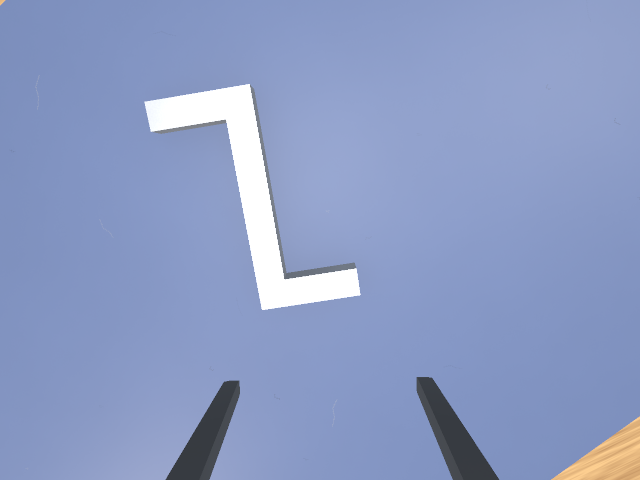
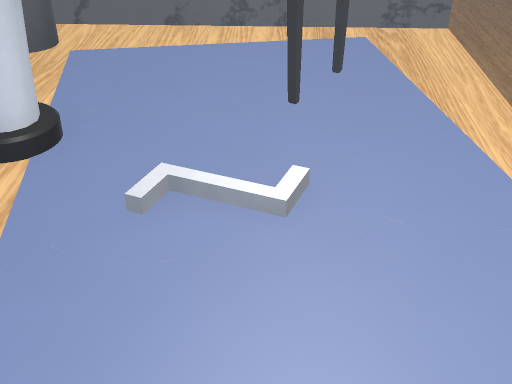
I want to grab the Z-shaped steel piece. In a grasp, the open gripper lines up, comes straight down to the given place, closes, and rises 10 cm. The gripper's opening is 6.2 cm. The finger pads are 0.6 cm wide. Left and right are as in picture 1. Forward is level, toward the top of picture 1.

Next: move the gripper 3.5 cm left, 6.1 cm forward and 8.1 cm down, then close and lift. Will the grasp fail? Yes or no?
No
